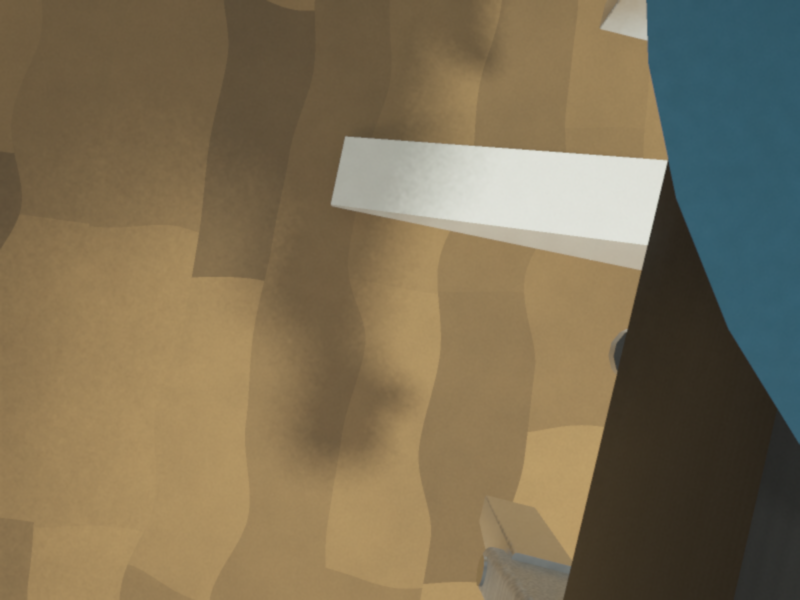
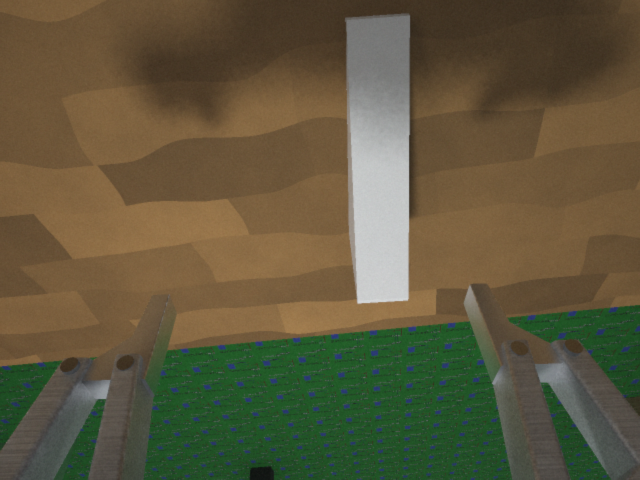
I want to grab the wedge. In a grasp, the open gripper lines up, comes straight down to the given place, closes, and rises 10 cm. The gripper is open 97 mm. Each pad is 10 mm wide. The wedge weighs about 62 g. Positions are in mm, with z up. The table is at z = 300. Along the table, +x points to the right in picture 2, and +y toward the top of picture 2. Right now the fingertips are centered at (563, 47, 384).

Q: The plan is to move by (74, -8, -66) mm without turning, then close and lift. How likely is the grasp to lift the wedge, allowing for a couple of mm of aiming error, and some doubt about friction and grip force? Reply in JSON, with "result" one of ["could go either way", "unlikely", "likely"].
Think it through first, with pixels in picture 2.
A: Open fingertips: (371, 197) and (580, 191)
Their height above the table: 18 mm
Way in: a finger hits the wedge at (374, 232).
Answer: {"result": "unlikely"}

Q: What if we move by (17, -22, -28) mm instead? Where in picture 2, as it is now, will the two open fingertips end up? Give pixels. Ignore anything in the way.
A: (242, 283) and (475, 275)

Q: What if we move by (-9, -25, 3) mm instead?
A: (163, 355) and (428, 345)
